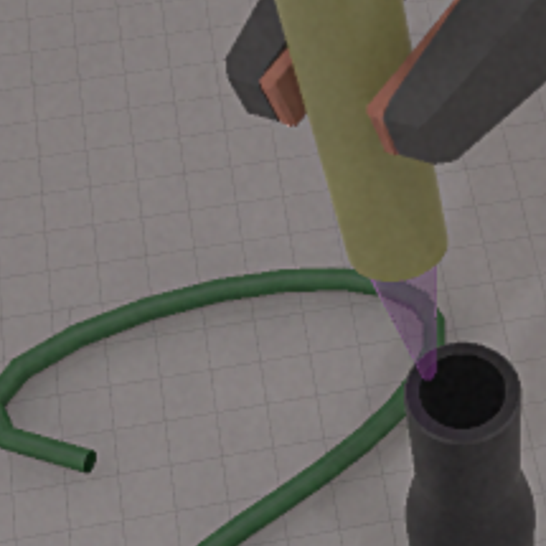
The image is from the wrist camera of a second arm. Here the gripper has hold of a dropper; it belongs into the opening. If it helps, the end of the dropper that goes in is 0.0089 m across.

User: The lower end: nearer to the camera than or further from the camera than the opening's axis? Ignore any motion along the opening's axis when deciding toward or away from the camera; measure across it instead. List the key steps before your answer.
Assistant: Lower end at (428, 374), opening at (462, 391)
Gap along the axis ≈ 0.3 mm
Pushed straight in, it lands at (428, 375)
Its miss has a component of 18.1 px further from the camera
Scale that way ≈ 6.76 px/mm
Offset = 18.1 / 6.76 = 2.7 mm
Final answer: further
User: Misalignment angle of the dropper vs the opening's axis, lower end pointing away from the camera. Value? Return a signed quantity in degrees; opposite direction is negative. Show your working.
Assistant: Lower end at (428, 374)
50 mm back along its center line: (343, 13)
If it were straight, that would be at (395, 86)
The difference has a component of 87.4 px further from the camera
At about 8.25 px/mm, that's 87.4 / 8.25 = 10.6 mm
Its top leans asin(10.6 / 50) = 12° that way, so its lower end points nearer to the camera
Final answer: -12
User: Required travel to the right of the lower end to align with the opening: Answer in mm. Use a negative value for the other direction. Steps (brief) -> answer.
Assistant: Lower end at (428, 374), opening at (462, 391)
Gap along the axis ≈ 0.3 mm
Pushed straight in, it lands at (428, 375)
Its miss has a component of 32.9 px to the left
Scale that way ≈ 7.8 px/mm
Offset = 32.9 / 7.8 = 4.2 mm
Final answer: +4.2
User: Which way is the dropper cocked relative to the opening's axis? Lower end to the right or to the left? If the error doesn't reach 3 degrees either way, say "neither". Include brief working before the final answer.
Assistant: Lower end at (428, 374)
50 mm back along its center line: (343, 13)
If it were straight, that would be at (395, 86)
The difference has a component of 48.0 px to the left
At about 10.81 px/mm, that's 48.0 / 10.81 = 4.4 mm
Its top leans asin(4.4 / 50) = 5° that way, so its lower end points to the right
Final answer: right
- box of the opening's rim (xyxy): [419, 353, 505, 429]
